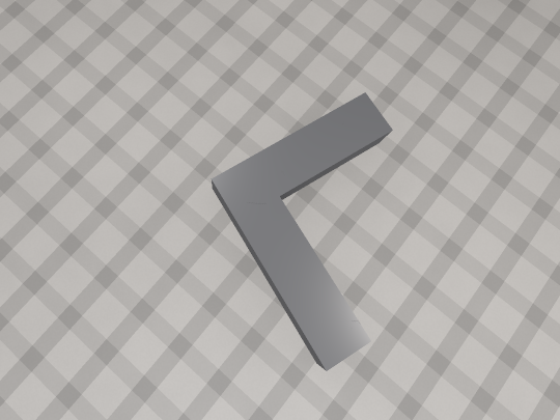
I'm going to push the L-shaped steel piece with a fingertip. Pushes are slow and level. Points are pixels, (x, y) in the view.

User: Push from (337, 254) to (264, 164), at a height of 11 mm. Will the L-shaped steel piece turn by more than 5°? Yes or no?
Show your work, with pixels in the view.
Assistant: In the view, it goes mostly up.
The center of mass is at (299, 212).
The push's line passes through the center of mass.
Pushing up, through the center of mass, slides it with almost no turn.
Answer: No
